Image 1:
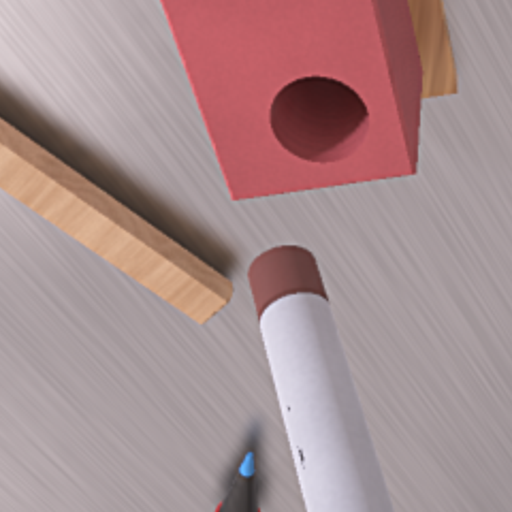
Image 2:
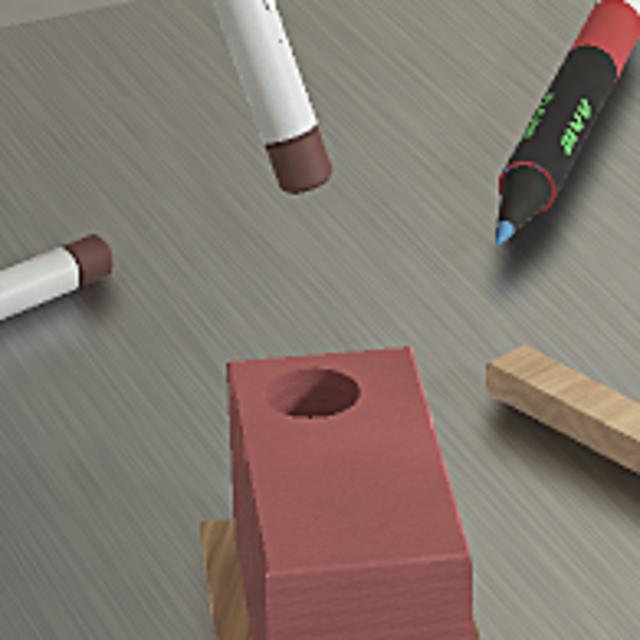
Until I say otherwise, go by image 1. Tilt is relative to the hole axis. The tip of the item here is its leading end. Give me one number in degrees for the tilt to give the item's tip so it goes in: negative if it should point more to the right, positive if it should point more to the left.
-20.1°
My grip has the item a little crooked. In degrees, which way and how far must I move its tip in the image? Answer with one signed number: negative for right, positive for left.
-20.1°
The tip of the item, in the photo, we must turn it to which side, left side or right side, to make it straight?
right
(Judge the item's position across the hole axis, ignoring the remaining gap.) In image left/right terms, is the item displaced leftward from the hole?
Yes
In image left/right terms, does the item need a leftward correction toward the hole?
No
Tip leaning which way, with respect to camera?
Toward the camera.
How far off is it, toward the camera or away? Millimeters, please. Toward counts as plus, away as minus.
+2.0 mm
